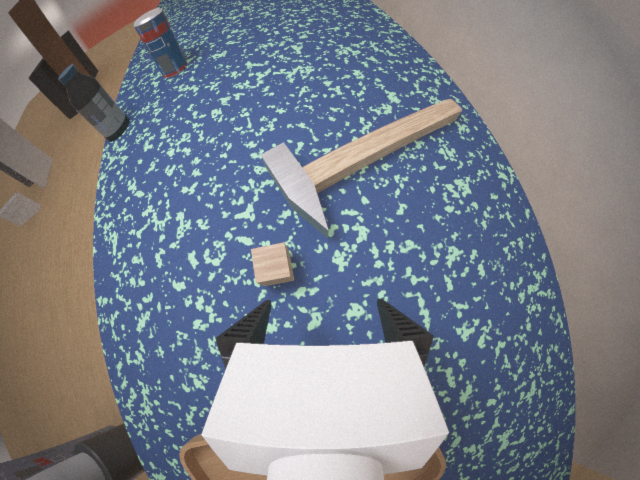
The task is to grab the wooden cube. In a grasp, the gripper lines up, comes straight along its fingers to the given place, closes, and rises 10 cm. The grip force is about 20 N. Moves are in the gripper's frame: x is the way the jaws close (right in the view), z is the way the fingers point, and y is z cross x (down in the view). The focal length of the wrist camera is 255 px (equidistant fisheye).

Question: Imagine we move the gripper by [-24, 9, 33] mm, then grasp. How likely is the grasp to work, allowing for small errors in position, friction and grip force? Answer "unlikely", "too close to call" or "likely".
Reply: unlikely
